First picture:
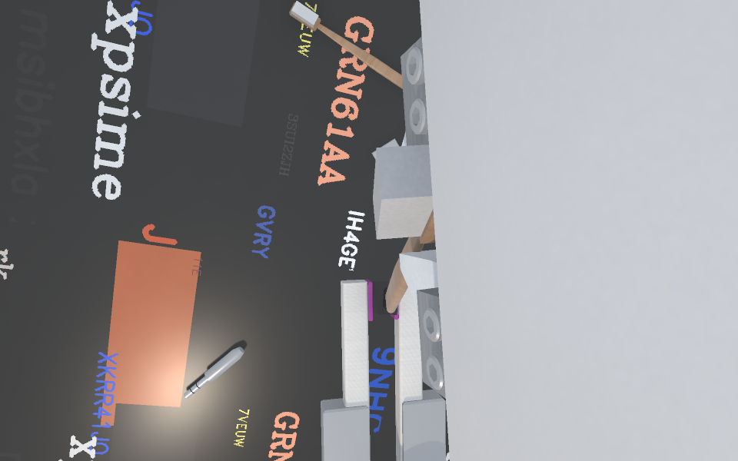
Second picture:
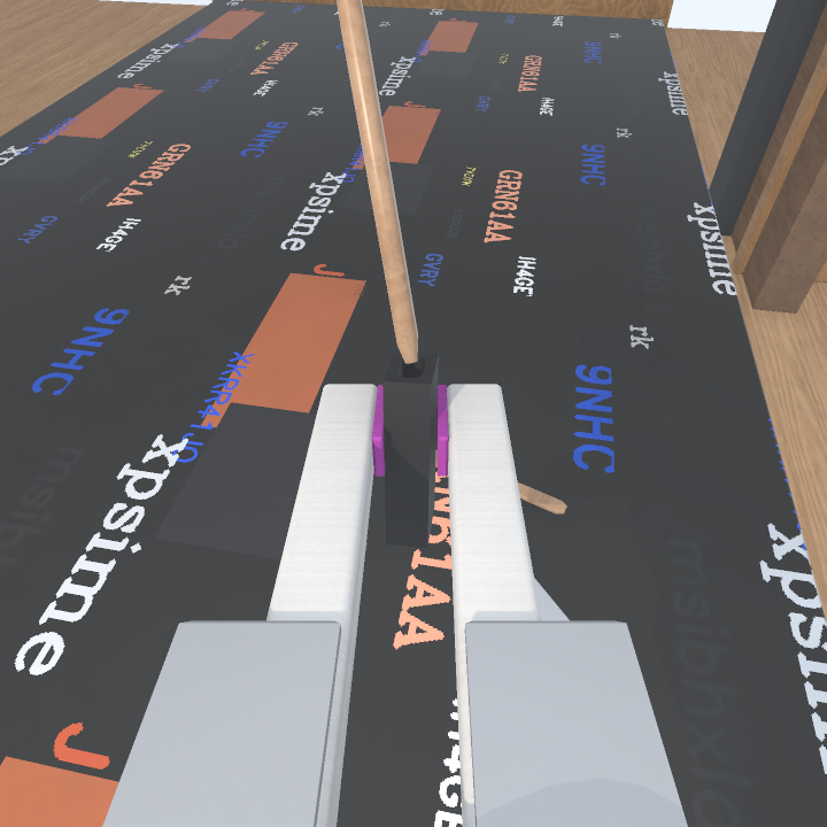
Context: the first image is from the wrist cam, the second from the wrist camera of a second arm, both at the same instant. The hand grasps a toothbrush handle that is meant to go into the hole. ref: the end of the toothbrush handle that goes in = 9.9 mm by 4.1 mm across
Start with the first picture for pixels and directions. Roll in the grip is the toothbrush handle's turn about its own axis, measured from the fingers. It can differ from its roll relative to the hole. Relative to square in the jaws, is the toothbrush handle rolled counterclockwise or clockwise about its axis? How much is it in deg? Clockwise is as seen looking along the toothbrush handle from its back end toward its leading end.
0°
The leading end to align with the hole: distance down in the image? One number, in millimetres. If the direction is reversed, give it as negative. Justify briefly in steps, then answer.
Leading end at [389, 303], hole at [388, 298]
Gap along the axis ≈ 2.6 mm
Pushed straight in, it lands at [388, 303]
Its miss has a component of 5.3 px down in the image
Scale that way ≈ 2.13 px/mm
Offset = 5.3 / 2.13 = 2.5 mm
=> -2.5
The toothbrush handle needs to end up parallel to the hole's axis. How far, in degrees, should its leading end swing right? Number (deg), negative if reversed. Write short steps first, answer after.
Leading end at [389, 303]
50 mm back along its center line: [399, 281]
If it were straight, that would be at [425, 308]
The difference has a component of 24.8 px left
At about 2.69 px/mm, that's 24.8 / 2.69 = 9.2 mm
Its back end leans asin(9.2 / 50) = 11° that way, so its leading end points right
=> -11
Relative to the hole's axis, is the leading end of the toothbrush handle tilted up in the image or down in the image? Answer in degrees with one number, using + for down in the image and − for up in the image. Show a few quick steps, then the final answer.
Leading end at [389, 303]
50 mm back along its center line: [399, 281]
If it were straight, that would be at [425, 308]
The difference has a component of 26.9 px up in the image
At about 2.84 px/mm, that's 26.9 / 2.84 = 9.5 mm
Its back end leans asin(9.5 / 50) = 11° that way, so its leading end points down in the image
=> 11
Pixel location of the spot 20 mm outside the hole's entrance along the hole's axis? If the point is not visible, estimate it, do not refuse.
[400, 299]
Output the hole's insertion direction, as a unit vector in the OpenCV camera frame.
[-0.21, 0.10, 0.97]
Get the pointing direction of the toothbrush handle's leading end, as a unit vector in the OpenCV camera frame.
[-0.02, 0.29, 0.96]
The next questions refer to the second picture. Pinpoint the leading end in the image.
[411, 360]
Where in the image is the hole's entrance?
[412, 366]
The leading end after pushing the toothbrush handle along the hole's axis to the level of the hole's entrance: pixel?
[411, 371]
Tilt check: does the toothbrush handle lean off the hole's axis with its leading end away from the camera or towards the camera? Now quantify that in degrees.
12° towards
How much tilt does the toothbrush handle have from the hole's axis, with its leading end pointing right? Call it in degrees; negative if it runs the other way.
10
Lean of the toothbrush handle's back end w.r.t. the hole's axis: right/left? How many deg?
10° left
